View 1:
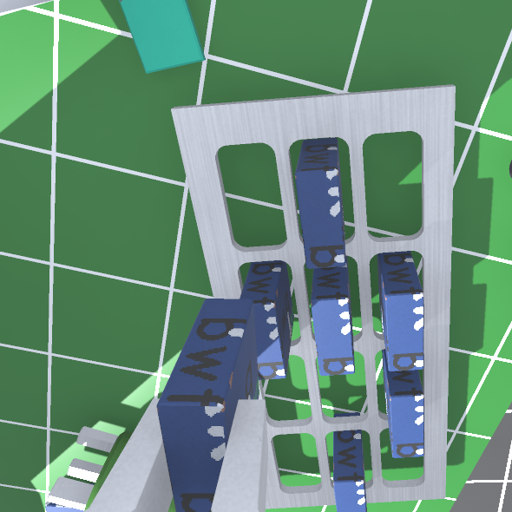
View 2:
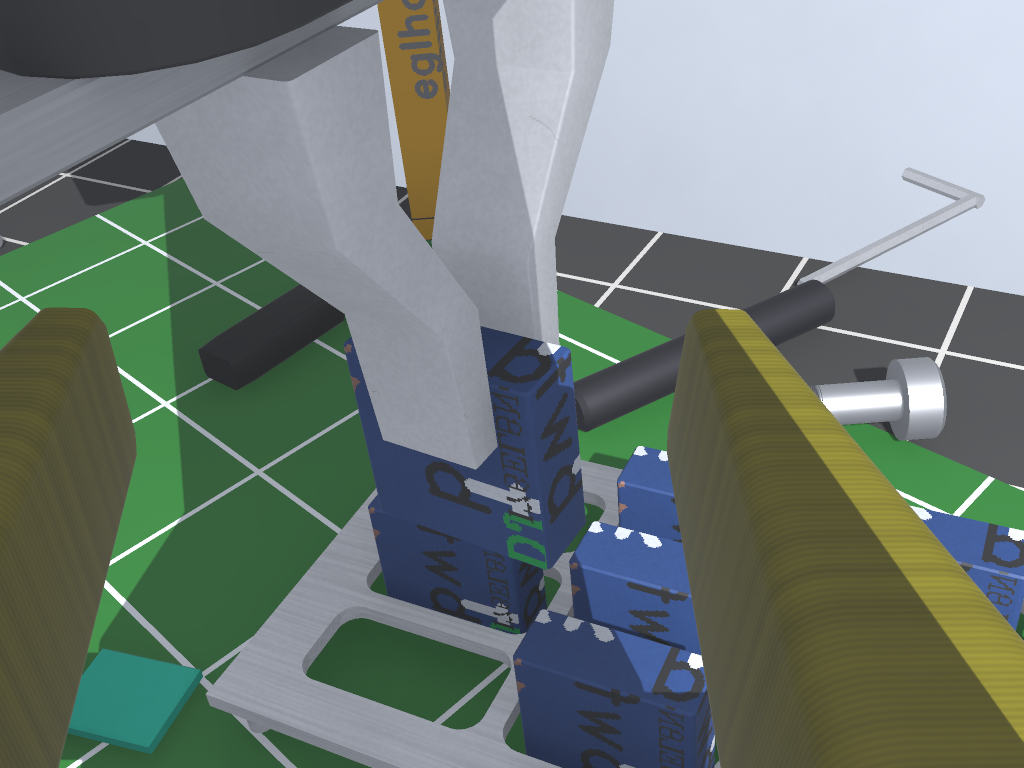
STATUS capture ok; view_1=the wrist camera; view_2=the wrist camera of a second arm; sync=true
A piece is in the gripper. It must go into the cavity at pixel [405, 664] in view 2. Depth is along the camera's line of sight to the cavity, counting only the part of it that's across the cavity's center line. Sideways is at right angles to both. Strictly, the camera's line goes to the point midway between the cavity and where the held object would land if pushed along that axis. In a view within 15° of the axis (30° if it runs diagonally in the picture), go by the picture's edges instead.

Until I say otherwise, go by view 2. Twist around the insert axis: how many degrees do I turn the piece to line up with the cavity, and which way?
5.6°, counterclockwise
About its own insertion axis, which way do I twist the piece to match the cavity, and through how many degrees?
Counterclockwise, through 5.6 degrees.
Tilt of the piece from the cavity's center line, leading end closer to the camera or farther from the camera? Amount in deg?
0.3° closer
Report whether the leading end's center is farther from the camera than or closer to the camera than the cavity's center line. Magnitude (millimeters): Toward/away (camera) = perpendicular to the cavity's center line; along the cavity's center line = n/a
13.6 mm closer
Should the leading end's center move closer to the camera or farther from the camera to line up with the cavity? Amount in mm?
13.6 mm farther
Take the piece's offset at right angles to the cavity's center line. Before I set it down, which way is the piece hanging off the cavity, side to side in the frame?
Right
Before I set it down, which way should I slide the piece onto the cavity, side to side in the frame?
Left
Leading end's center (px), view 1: [233, 348]
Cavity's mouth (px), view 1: [252, 200]
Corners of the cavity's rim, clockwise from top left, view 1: [212, 146], [273, 141], [288, 248], [233, 252]
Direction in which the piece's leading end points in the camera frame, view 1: [0.00, -0.39, 0.92]
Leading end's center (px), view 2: [481, 516]
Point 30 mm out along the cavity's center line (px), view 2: [379, 547]
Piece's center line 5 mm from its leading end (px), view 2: [477, 492]
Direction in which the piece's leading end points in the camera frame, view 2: [0.10, 0.81, 0.58]
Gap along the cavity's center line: 44.7 mm
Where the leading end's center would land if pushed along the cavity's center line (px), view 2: [508, 702]
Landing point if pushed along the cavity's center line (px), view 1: [260, 258]
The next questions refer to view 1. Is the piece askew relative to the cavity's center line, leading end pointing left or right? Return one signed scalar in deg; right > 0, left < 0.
0.4
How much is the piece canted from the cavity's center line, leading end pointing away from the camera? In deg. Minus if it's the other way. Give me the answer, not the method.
0.6
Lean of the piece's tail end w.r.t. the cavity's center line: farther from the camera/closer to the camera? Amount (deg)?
0.6° closer
